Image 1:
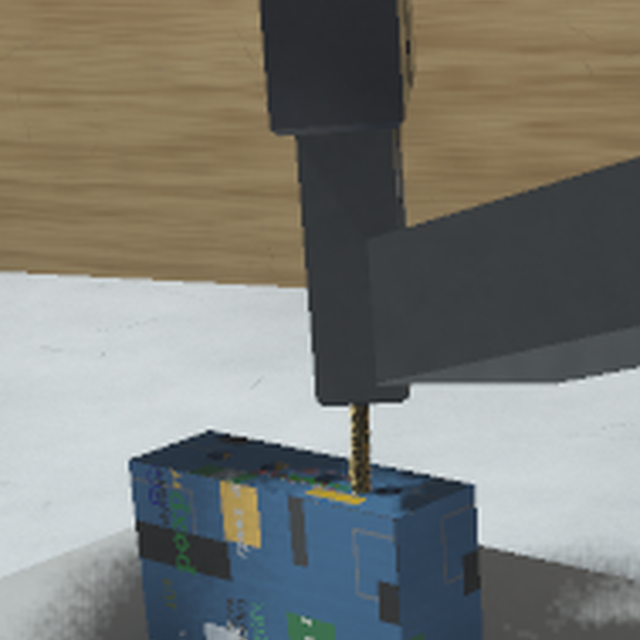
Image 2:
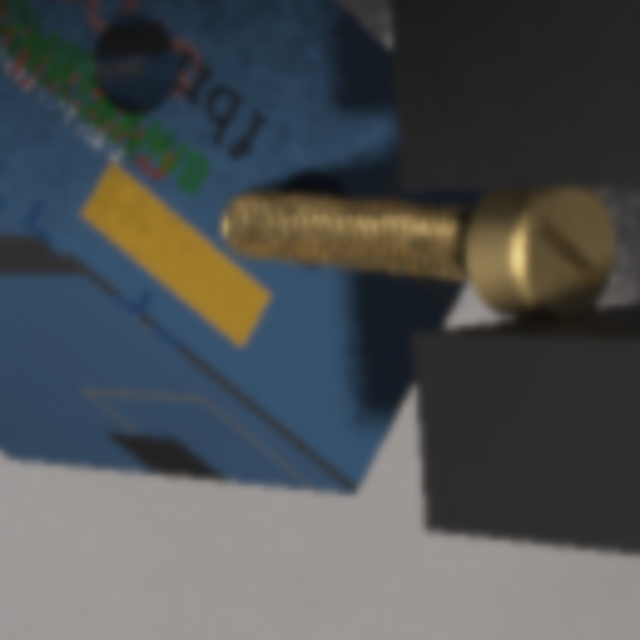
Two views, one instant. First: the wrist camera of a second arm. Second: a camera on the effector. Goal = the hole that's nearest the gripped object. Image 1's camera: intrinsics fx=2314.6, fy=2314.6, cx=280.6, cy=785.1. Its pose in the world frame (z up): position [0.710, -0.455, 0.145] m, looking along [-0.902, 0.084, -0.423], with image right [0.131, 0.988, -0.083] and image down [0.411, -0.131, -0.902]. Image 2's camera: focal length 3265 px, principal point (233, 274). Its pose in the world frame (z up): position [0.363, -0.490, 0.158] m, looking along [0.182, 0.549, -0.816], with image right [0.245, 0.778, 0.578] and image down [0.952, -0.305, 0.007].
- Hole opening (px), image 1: (388, 491)
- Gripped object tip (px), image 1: (361, 490)
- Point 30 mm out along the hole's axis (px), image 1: (374, 287)
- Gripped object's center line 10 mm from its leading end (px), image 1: (359, 426)
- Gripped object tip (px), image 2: (246, 224)
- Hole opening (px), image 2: (313, 217)
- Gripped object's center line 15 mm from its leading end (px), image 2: (475, 244)
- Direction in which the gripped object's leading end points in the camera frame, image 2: [-0.62, -0.07, 0.78]
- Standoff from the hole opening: 0.3 mm
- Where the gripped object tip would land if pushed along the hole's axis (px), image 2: (243, 224)
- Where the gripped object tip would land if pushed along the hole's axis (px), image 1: (361, 492)

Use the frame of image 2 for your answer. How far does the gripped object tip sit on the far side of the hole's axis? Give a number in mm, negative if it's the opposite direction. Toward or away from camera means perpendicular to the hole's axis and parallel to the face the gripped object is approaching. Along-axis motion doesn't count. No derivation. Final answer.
-3.9

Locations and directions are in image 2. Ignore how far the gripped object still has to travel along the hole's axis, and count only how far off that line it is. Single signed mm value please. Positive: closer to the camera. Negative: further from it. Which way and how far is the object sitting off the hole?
3.9

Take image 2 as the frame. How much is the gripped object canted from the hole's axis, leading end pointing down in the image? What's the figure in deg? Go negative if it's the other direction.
-3.4

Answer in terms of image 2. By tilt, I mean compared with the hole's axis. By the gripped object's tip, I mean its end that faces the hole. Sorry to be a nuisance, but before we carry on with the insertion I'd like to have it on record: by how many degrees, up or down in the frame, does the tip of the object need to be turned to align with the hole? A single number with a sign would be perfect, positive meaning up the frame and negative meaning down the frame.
-3.4°

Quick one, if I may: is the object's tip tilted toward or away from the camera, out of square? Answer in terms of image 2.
Toward

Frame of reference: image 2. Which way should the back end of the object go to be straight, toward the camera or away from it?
Toward the camera, by 3.3°.
